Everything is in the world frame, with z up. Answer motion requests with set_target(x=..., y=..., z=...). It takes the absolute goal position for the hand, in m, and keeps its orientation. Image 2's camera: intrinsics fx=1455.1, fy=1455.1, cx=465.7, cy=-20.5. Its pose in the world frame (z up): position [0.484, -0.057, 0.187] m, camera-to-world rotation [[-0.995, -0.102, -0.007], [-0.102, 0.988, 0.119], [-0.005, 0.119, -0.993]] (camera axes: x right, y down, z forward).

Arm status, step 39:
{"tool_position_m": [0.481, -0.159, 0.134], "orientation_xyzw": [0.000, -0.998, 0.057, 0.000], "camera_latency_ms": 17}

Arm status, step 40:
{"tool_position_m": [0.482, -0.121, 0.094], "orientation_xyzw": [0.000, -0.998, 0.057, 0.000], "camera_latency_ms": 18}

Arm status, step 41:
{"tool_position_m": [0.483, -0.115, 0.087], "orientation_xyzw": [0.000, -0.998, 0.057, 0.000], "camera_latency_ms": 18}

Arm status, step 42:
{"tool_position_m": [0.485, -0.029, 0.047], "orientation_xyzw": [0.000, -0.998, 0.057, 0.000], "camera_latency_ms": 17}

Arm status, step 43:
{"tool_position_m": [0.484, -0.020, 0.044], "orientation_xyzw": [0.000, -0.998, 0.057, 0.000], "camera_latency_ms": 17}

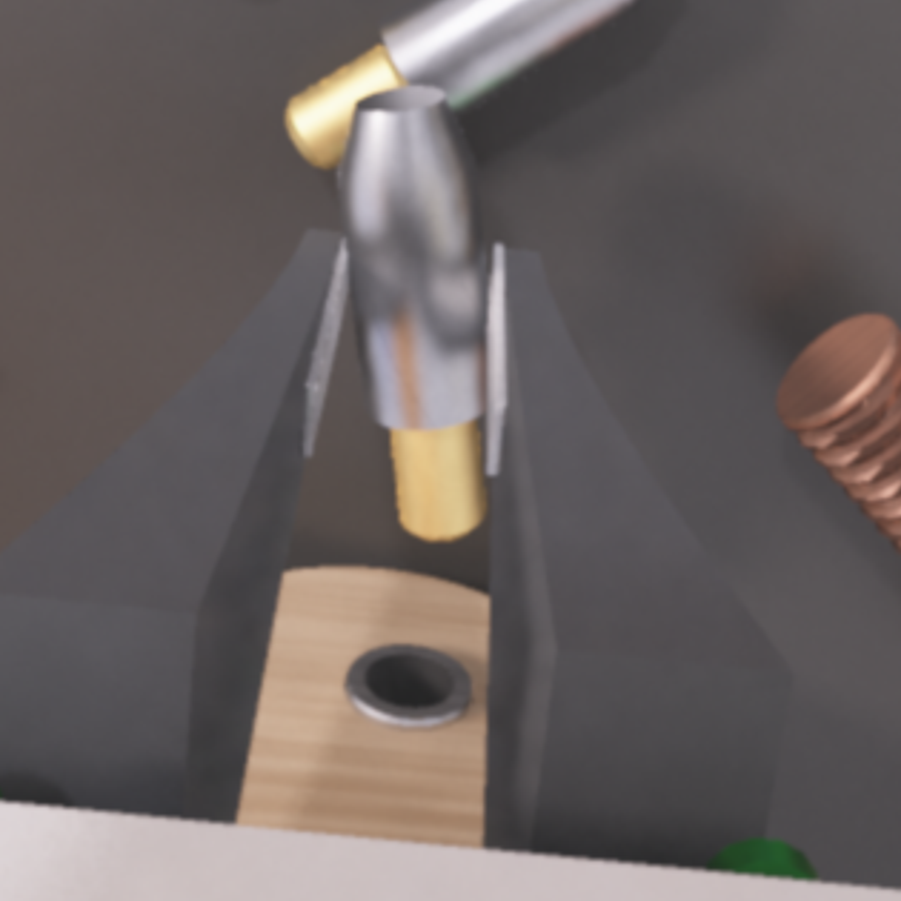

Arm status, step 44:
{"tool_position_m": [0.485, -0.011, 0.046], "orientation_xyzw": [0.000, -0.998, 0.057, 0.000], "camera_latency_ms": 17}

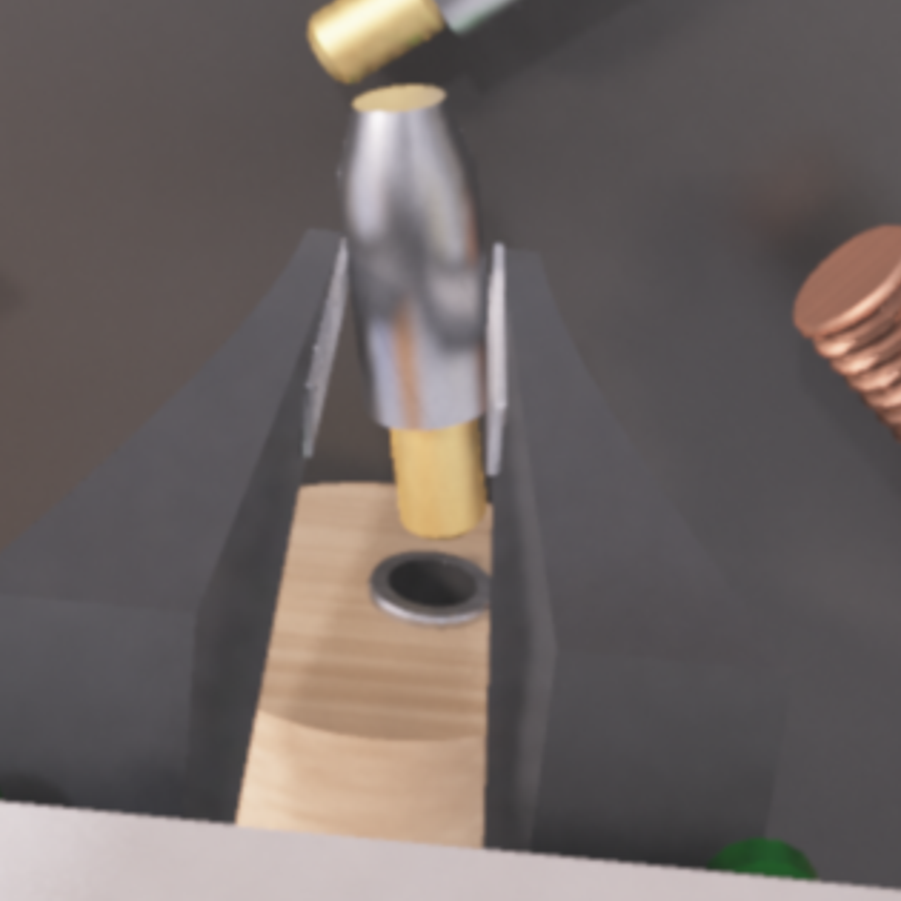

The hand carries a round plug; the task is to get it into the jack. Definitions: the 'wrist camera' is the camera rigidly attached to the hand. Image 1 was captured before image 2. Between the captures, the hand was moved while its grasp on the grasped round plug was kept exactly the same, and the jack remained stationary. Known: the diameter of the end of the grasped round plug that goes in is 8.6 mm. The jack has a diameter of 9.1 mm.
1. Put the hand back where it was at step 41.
set_target(x=0.483, y=-0.115, z=0.087)
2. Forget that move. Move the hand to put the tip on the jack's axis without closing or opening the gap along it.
set_target(x=0.486, y=-0.011, z=0.047)
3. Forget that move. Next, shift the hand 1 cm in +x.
set_target(x=0.495, y=-0.011, z=0.046)
